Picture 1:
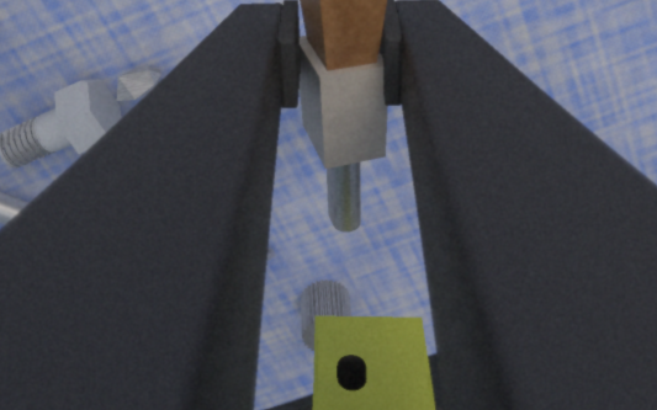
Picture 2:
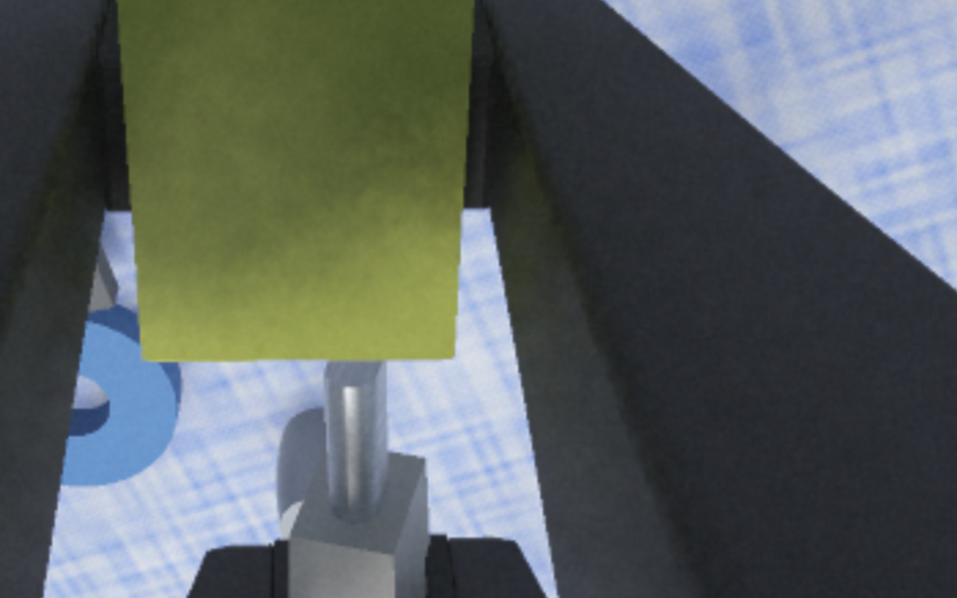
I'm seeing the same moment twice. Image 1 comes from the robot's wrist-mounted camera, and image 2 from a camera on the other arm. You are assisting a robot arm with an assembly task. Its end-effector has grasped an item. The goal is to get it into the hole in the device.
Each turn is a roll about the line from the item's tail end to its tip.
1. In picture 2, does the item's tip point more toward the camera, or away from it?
Toward
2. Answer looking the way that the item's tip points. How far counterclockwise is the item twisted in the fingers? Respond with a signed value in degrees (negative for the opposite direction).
+17
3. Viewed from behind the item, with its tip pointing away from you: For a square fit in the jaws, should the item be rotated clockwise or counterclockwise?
Clockwise
